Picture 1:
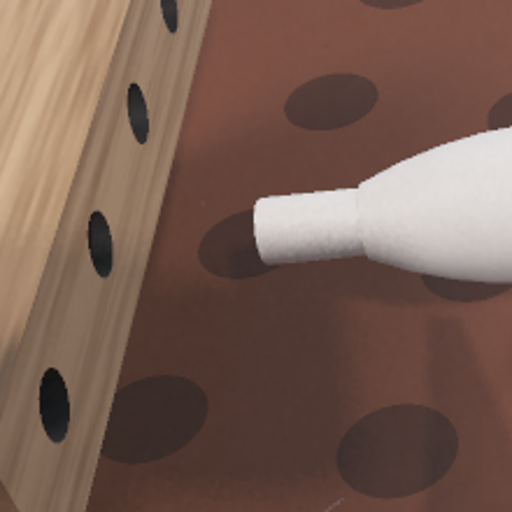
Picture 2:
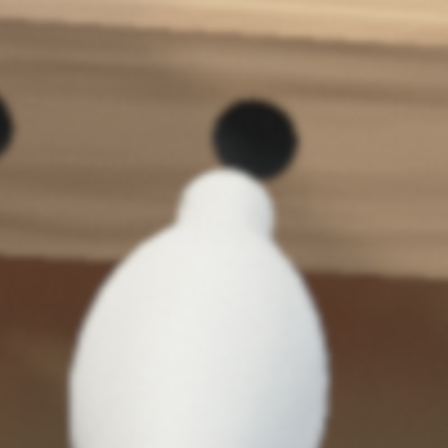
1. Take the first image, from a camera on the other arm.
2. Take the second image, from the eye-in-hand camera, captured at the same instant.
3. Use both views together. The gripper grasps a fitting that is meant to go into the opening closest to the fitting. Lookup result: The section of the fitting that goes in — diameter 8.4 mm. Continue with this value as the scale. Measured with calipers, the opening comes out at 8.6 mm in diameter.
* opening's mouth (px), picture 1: (100, 244)
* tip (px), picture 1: (262, 231)
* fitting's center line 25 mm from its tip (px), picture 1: (462, 211)
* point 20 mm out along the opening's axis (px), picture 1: (257, 228)
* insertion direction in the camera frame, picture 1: [-0.99, 0.10, 0.05]
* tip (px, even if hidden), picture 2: (226, 214)
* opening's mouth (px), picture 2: (255, 140)
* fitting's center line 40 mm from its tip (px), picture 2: (197, 409)
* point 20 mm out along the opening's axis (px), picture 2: (243, 217)
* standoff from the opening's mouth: 21 mm
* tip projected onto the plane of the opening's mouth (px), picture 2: (240, 133)
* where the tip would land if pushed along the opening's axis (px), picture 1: (96, 248)
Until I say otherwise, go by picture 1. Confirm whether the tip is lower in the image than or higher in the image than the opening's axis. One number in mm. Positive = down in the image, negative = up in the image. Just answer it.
0
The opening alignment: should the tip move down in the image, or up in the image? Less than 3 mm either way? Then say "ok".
ok
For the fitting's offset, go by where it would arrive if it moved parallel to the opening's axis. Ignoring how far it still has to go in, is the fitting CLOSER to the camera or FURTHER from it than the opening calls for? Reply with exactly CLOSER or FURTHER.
CLOSER
